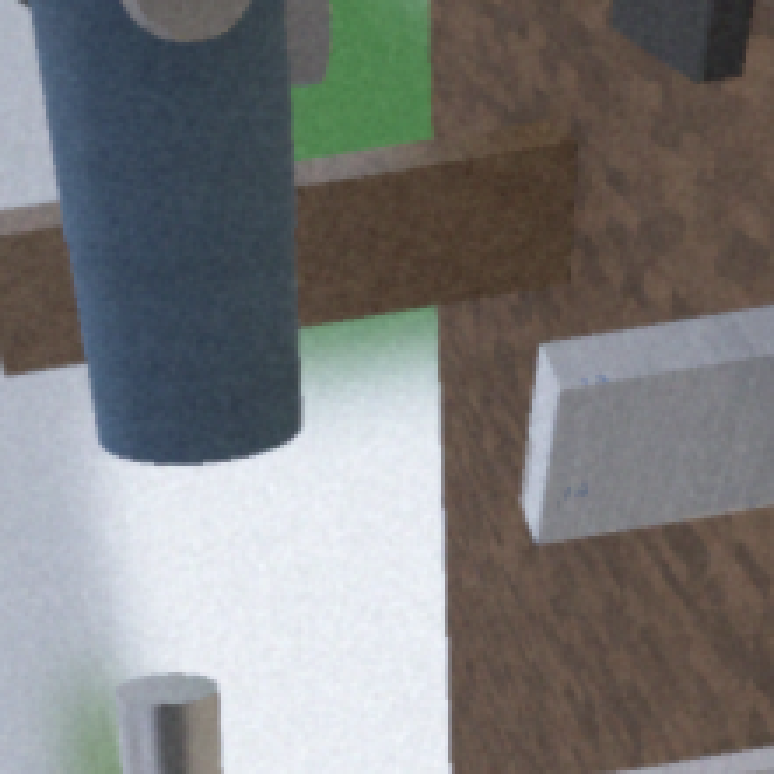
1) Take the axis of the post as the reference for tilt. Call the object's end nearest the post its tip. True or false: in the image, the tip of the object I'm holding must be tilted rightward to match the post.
False
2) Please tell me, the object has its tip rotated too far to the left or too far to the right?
Too far to the right.
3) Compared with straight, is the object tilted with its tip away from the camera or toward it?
It's tilted with its tip away from the camera.
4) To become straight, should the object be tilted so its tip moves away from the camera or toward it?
It should be tilted so its tip moves toward the camera.
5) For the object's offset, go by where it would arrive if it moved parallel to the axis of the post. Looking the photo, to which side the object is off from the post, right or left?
Right
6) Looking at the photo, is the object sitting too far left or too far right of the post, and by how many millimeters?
Too far right, 5.0 mm
